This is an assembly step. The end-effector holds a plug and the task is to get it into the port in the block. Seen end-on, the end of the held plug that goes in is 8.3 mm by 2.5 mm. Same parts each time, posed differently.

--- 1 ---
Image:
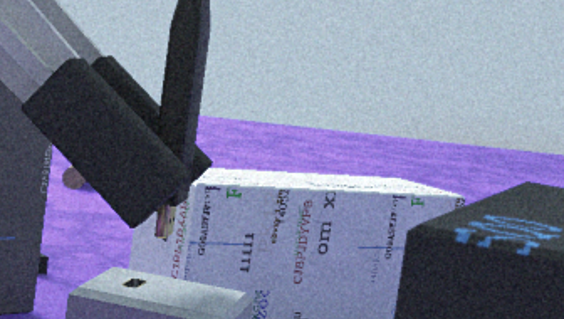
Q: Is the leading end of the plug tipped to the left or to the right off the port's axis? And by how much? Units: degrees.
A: 0°
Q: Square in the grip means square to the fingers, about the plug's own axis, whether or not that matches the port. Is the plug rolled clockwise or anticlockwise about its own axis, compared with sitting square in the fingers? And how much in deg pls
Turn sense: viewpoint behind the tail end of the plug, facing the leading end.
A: 0°
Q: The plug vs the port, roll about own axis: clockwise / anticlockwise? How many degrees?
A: 3° anticlockwise
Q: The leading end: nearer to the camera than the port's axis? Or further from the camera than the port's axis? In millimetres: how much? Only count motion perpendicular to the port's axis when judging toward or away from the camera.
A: 1 mm nearer
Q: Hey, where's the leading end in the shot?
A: (163, 235)
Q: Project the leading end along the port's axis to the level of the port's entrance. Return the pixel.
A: (156, 288)

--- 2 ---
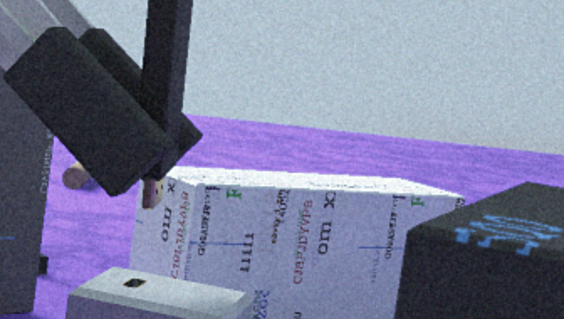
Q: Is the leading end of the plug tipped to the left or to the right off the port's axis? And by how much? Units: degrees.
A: 2° right
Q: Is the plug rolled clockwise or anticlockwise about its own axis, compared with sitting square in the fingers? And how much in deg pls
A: 0°
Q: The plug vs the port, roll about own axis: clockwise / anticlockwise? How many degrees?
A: 0°
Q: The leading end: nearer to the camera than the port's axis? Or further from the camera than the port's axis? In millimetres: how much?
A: 0 mm
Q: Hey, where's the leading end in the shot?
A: (151, 204)
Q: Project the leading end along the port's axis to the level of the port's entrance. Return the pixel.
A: (141, 284)

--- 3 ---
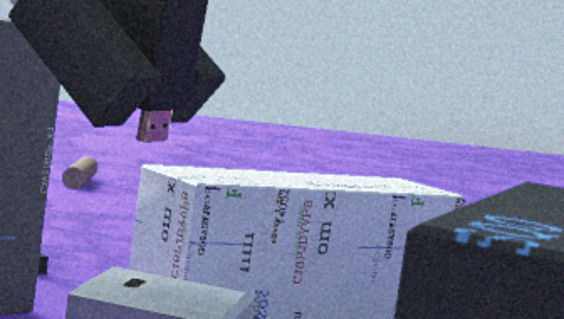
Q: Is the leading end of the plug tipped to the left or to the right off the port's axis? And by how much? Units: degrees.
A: 3° left
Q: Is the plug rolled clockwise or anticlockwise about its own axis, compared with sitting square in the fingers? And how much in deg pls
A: 7° clockwise
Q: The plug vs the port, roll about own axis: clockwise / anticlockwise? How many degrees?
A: 27° clockwise
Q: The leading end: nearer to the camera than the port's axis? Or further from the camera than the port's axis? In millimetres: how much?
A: 3 mm further
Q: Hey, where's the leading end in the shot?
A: (151, 140)
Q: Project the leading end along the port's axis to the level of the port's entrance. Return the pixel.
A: (133, 279)

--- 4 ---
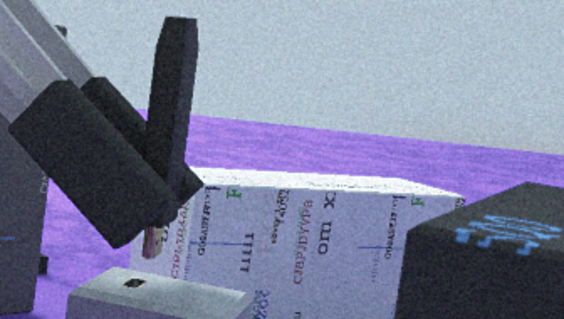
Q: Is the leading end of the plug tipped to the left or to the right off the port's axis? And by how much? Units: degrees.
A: 0°
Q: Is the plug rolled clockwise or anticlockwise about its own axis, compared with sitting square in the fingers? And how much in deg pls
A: 0°
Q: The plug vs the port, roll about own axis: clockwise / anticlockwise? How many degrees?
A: 0°
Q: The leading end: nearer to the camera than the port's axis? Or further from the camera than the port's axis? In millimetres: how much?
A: 0 mm
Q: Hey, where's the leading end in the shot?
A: (151, 255)
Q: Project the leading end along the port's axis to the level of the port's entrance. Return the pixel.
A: (147, 285)

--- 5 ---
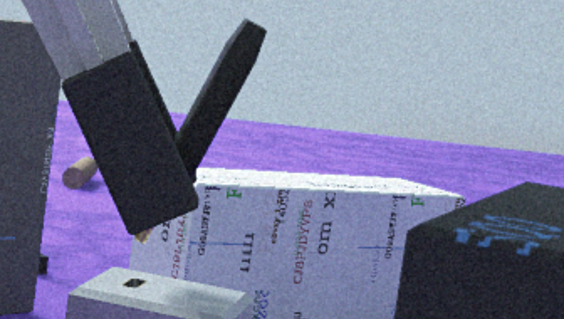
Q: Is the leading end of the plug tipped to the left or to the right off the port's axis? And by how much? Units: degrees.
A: 20° left
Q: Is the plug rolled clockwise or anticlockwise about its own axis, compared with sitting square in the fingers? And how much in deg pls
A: 0°
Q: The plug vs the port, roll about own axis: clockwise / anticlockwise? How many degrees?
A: 15° anticlockwise
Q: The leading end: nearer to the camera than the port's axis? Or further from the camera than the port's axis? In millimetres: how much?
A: 0 mm
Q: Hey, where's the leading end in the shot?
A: (140, 237)
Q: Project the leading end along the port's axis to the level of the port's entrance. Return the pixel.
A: (134, 283)

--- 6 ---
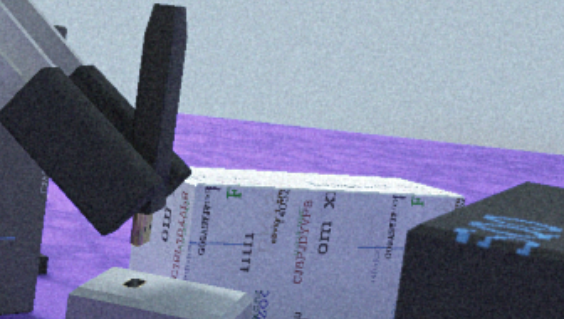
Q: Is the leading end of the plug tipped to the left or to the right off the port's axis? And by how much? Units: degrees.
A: 0°
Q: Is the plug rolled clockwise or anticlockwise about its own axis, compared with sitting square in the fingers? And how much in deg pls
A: 0°
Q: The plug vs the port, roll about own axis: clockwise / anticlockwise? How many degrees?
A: 0°
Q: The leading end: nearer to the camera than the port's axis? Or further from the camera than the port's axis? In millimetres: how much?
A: 0 mm
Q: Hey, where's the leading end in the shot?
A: (139, 243)
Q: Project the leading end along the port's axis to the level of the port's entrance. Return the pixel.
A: (134, 283)

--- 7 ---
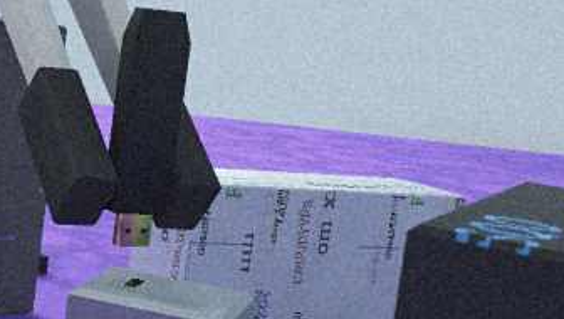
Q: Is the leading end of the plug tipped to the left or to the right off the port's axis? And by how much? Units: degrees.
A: 0°
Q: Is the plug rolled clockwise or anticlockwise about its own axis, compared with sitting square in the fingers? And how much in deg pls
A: 3° anticlockwise
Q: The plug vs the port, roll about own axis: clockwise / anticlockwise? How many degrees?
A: 43° clockwise
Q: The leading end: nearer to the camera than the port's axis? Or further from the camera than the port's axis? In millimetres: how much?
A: 2 mm further
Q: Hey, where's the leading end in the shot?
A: (130, 245)
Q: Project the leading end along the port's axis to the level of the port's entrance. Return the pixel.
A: (126, 279)
